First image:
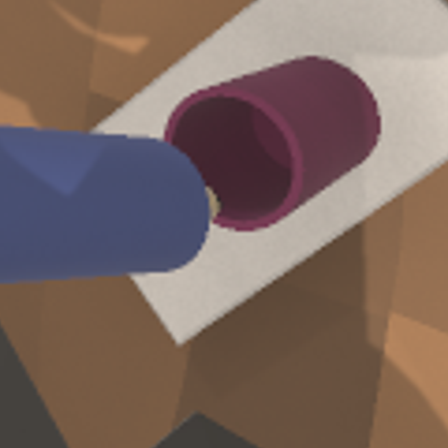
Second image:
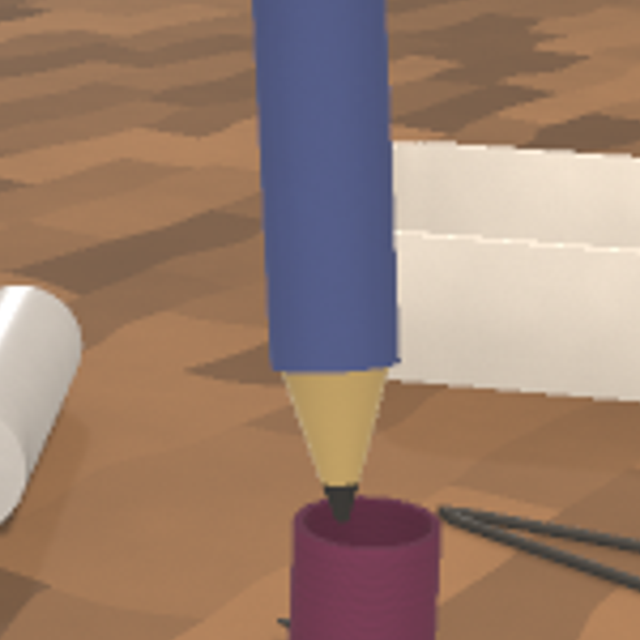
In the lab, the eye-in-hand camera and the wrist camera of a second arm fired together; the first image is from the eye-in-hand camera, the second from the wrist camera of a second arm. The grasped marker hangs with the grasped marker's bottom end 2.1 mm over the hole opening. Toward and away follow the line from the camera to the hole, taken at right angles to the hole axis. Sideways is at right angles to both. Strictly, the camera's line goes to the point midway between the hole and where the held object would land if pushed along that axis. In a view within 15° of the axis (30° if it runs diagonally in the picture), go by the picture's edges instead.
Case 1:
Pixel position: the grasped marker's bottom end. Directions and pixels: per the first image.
(216, 203)
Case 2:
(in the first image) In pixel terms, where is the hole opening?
(230, 157)
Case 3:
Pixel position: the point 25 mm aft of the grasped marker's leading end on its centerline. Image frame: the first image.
(128, 203)
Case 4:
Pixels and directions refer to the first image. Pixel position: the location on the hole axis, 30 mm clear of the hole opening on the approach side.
(157, 194)
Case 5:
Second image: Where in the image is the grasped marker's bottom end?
(342, 520)
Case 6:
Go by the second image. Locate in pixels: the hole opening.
(367, 522)
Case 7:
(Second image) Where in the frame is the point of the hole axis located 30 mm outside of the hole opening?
(378, 292)
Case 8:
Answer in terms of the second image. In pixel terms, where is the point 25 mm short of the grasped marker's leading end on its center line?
(333, 319)
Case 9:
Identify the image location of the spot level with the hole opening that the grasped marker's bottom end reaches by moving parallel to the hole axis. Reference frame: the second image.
(341, 536)
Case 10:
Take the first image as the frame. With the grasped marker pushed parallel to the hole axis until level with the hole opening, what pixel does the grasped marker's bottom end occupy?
(221, 201)
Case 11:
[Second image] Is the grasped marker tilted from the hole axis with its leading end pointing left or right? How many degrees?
4.9 degrees right
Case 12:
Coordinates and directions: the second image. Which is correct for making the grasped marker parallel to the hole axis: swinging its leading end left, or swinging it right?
Left
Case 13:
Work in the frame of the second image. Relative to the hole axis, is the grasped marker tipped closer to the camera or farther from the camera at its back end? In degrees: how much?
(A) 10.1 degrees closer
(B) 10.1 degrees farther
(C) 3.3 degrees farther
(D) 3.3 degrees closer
B
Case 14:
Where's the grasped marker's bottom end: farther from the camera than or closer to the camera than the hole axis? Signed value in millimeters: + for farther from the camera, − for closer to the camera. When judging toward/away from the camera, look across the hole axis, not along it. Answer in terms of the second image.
-5.2
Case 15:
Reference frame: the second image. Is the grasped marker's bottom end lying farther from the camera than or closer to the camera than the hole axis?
Closer
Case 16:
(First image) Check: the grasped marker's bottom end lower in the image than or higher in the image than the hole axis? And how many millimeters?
4.1 mm lower
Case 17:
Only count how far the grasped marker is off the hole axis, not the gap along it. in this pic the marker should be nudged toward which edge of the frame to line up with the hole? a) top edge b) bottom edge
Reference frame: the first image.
a
